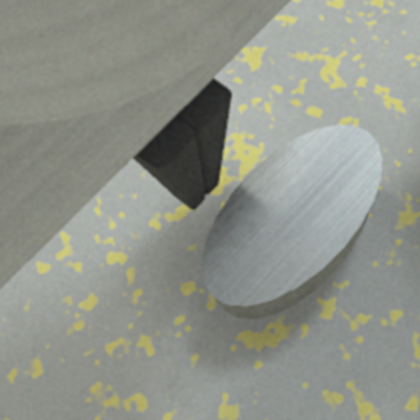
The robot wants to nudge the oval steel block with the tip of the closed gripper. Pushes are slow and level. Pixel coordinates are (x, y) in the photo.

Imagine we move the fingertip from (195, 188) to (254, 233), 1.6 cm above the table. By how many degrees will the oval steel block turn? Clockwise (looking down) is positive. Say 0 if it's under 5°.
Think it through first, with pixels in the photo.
In the photo, it goes mostly right.
The center of mass is at (295, 222).
The push's line passes below the center of mass.
Pushing right, below the center of mass, turns it counterclockwise.
Answer: -15
